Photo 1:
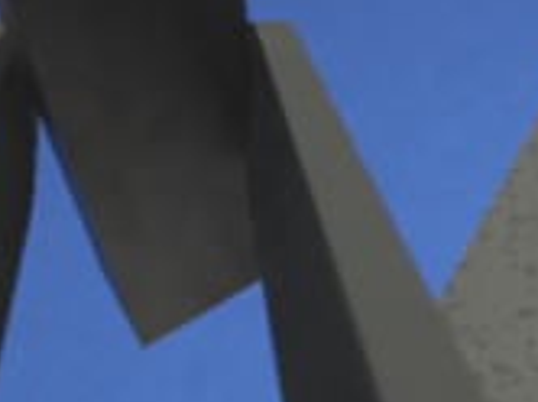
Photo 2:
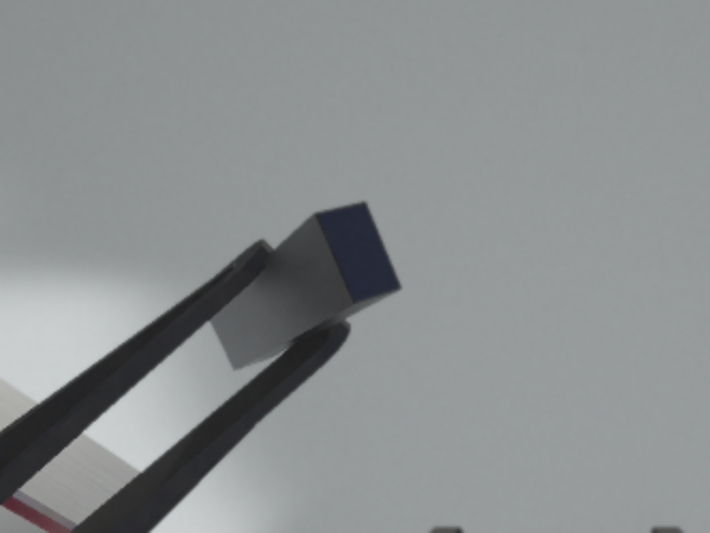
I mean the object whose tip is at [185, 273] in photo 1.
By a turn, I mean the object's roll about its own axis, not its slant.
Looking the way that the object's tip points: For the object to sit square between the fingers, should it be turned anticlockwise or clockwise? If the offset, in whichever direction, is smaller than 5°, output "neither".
Clockwise
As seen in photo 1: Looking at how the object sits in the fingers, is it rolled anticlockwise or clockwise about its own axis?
Anticlockwise
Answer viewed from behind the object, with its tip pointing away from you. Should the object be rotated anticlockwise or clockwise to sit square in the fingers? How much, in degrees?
Clockwise, 28.1°
